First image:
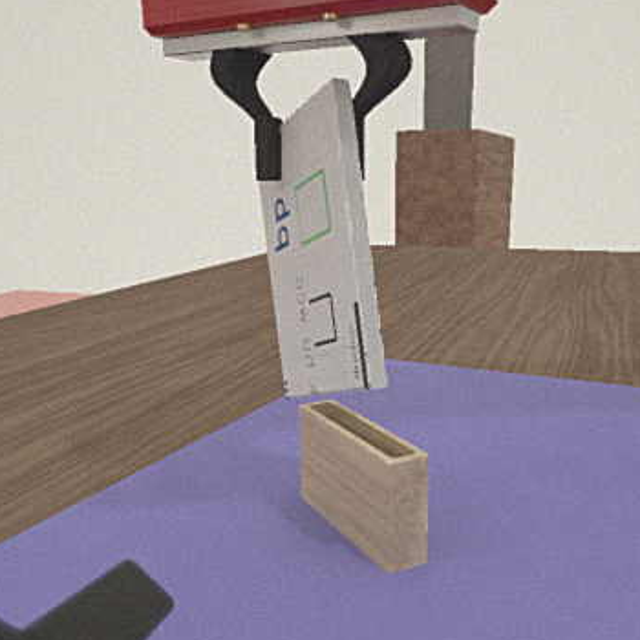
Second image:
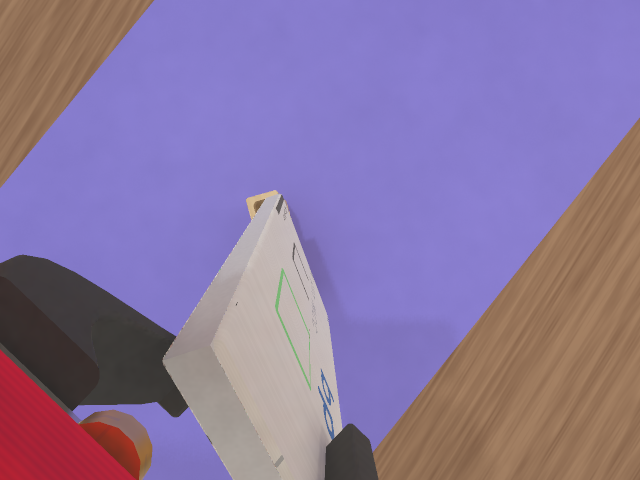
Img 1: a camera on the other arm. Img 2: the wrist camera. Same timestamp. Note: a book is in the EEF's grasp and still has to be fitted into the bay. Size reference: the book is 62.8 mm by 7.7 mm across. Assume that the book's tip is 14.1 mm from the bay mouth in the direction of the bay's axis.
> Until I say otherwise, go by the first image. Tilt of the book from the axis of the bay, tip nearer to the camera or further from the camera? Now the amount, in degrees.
17° nearer
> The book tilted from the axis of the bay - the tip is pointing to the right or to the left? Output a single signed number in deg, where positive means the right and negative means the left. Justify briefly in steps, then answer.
Tip at (332, 394)
50 mm back along its center line: (314, 255)
If it were straight, that would be at (329, 252)
The difference has a component of 16.2 px to the left
At about 2.88 px/mm, that's 16.2 / 2.88 = 5.6 mm
Its back end leans asin(5.6 / 50) = 6° that way, so its tip points to the right
So: +6
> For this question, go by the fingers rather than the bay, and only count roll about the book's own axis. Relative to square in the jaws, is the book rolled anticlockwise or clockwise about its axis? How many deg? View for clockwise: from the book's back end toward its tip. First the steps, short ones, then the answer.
Across its tip, its midline runs from (325, 395) to (339, 393)
Square in the fingers, that would run from (328, 394) to (336, 393)
So it's rolled about 29° clockwise
So: 29° clockwise
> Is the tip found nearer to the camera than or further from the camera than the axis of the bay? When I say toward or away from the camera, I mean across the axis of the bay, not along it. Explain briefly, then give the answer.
Tip at (332, 394), bay at (357, 427)
Gap along the axis ≈ 14.1 mm
Pushed straight in, it lands at (333, 431)
Its miss has a component of 3.6 px nearer to the camera
Scale that way ≈ 0.93 px/mm
Offset = 3.6 / 0.93 = 3.9 mm
So: nearer
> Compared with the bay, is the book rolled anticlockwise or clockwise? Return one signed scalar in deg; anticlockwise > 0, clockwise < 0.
+3
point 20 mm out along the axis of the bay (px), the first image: (357, 375)
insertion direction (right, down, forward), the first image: [0.01, 0.95, 0.31]
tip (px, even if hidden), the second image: (298, 262)
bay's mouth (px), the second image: (280, 263)
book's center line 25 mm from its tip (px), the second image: (297, 287)
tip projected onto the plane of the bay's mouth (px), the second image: (300, 260)
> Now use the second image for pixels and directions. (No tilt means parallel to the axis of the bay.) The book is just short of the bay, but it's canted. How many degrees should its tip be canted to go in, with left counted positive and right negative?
-3°
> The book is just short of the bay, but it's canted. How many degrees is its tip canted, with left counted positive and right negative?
+3°
